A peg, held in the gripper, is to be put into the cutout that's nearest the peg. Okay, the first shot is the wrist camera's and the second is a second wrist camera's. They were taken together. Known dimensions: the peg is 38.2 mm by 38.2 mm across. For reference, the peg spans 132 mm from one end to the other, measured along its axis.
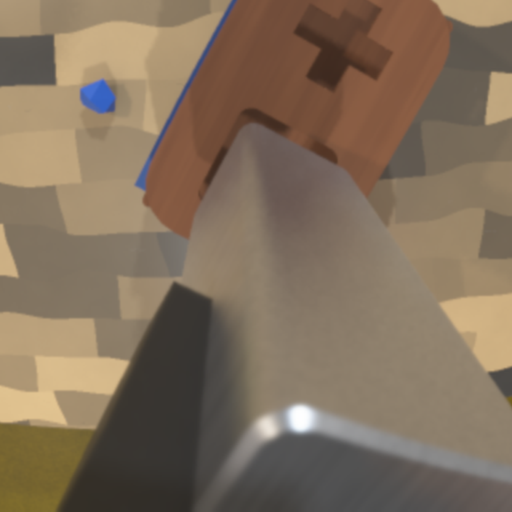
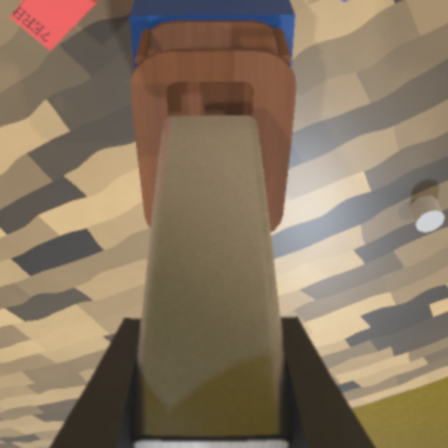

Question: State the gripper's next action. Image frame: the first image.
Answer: It's lined up and straight, so slide it straight in.
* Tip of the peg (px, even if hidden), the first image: (272, 199)
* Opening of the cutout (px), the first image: (267, 177)
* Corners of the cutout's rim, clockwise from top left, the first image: (245, 102), (342, 154), (289, 246), (193, 198)
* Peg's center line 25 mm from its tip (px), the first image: (277, 228)
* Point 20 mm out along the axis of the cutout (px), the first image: (271, 194)
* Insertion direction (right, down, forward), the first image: [-0.14, -0.19, 0.97]
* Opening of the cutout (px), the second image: (210, 117)
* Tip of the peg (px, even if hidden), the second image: (210, 151)
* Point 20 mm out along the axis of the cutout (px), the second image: (210, 144)
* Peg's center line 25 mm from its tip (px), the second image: (210, 191)
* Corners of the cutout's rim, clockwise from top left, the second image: (165, 82), (254, 81), (250, 150), (170, 151)
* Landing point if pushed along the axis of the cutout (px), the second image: (209, 117)
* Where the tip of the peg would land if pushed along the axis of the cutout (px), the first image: (268, 177)
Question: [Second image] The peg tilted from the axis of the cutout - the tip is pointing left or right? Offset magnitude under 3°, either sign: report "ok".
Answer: ok
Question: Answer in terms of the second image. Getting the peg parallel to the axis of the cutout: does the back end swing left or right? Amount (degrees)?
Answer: 0°
